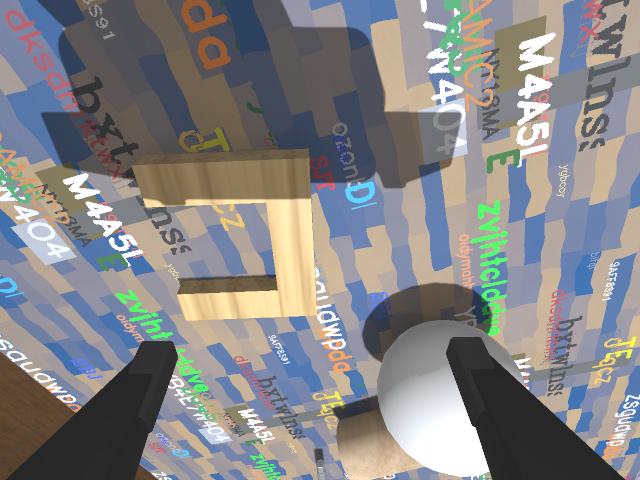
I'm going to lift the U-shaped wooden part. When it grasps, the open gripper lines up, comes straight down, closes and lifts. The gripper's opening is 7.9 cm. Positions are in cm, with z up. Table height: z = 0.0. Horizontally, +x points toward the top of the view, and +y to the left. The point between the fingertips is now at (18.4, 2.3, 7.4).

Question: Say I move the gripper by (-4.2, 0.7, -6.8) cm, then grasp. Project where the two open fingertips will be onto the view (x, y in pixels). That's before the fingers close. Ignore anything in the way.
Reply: (221, 293) and (376, 292)

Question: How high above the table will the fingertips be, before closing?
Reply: 0.6 cm

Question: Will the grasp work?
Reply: No.

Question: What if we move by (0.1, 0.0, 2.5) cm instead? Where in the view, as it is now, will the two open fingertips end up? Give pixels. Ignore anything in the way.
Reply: (142, 435) and (481, 429)

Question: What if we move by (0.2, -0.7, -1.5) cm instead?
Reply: (210, 307) and (455, 304)

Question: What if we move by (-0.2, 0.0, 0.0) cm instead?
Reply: (177, 353) and (446, 349)

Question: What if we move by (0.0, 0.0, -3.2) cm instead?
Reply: (203, 276) and (420, 274)

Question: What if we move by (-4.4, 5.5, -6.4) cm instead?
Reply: (124, 303) and (283, 301)

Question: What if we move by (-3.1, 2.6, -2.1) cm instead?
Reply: (142, 358) and (348, 355)
